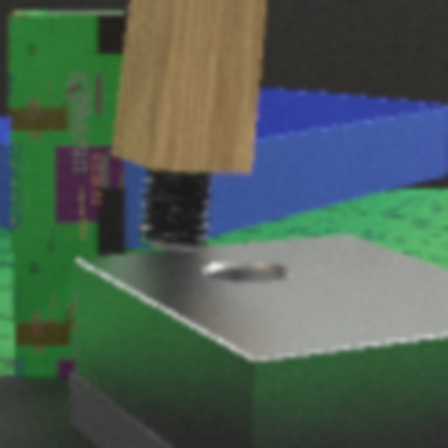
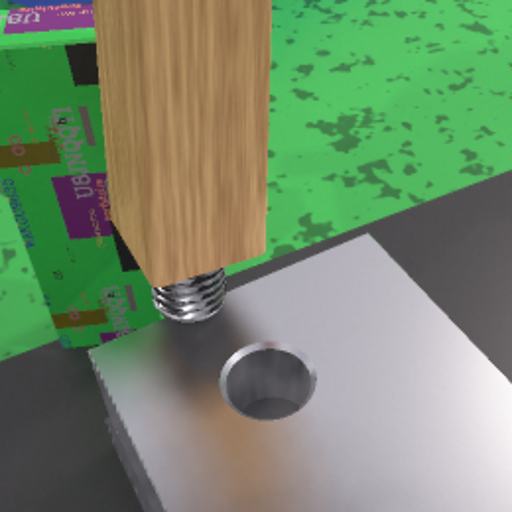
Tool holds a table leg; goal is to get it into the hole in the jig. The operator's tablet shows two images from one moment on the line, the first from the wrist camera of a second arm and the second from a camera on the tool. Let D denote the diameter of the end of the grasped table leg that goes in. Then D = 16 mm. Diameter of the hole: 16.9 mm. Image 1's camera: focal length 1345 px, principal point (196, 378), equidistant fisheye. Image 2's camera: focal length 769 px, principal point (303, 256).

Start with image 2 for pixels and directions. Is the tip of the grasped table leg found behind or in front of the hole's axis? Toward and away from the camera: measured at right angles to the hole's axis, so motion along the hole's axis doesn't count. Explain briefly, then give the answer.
Image 2: tip at (189, 297), hole at (268, 379)
Image 1: tip at (171, 243), hole at (247, 271)
Let g be the gap along the axis, d the offset away from image 2's camera, and s the offset to the right in image 2
s ≈ -13.8 mm
In image 2 it looks 18.8 mm out along the axis: 0.6 g + 0.8 d + 0.06 s = 18.8
In image 1 it looks 5.8 mm out along the axis: 0.97 g + 0.22 d + 0.03 s = 5.8
Solving: g = 1.0 mm, d = 23.8 mm
Answer: behind
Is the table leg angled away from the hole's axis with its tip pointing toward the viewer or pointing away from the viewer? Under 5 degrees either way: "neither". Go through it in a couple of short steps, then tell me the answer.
Tip at (189, 297)
50 mm back along its center line: (183, 91)
If it were straight, that would be at (154, 97)
The difference has a component of 4.0 px away from the viewer
At about 3.18 px/mm, that's 4.0 / 3.18 = 1.3 mm
Its rear end leans asin(1.3 / 50) = 1° that way, so its tip points toward the viewer
Answer: neither
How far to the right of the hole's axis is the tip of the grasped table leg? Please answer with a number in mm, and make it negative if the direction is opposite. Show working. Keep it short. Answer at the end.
Tip at (189, 297), hole at (268, 379)
Gap along the axis ≈ 0.9 mm
Pushed straight in, it lands at (189, 299)
Its miss has a component of 67.3 px to the left
Scale that way ≈ 4.89 px/mm
Offset = 67.3 / 4.89 = 13.8 mm
Answer: -13.8
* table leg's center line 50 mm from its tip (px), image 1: (195, 17)
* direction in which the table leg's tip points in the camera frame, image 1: [-0.11, 0.96, 0.27]
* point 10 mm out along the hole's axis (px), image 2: (265, 346)
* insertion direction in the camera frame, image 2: [0.01, 0.71, 0.70]
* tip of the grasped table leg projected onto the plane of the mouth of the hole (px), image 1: (171, 247)
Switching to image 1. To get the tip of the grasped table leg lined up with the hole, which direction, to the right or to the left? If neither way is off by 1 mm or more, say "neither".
right
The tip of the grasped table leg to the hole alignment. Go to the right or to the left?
right
